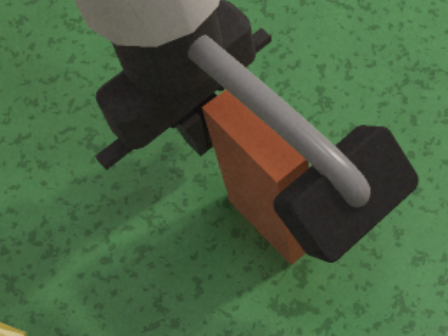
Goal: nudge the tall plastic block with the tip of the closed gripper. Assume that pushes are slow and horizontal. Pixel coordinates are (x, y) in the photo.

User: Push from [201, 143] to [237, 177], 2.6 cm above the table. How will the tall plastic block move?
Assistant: It slides along with almost no turn.
